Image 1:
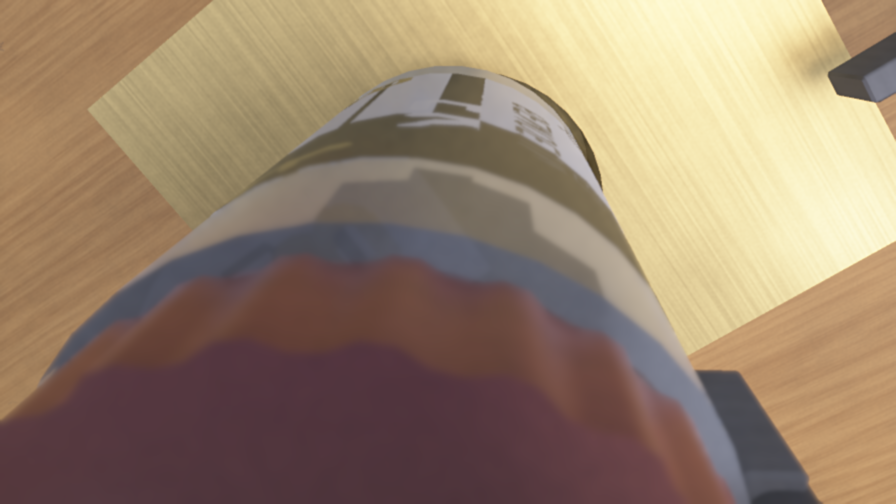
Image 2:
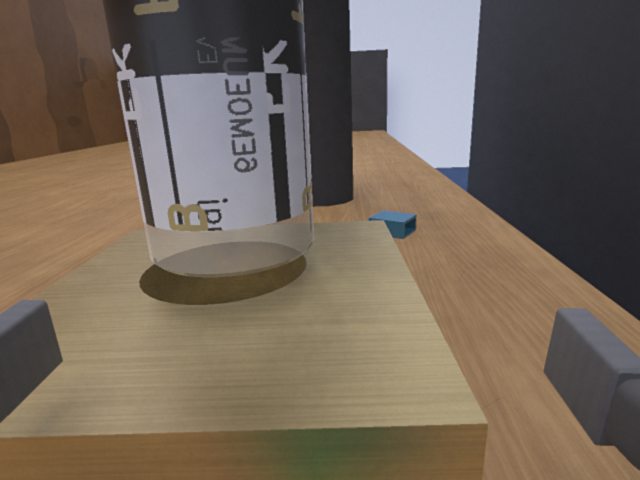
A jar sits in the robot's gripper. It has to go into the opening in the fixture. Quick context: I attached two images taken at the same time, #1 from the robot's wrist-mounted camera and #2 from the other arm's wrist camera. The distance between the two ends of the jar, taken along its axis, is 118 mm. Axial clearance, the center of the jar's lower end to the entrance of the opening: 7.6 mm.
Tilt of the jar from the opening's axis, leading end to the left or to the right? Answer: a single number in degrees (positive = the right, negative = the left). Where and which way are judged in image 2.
0
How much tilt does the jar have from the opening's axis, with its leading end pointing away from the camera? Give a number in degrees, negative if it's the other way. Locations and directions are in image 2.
0
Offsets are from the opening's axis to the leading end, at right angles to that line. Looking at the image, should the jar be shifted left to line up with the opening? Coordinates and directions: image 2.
Yes
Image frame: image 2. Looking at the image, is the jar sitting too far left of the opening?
No
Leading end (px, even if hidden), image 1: [450, 206]
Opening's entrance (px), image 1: [466, 209]
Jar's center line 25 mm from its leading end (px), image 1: [442, 245]
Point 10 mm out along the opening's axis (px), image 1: [464, 222]
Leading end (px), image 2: [235, 247]
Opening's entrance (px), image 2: [226, 267]
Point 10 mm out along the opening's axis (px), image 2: [223, 242]
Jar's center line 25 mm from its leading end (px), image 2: [227, 182]
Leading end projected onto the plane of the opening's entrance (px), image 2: [237, 265]
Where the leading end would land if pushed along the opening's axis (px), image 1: [452, 197]
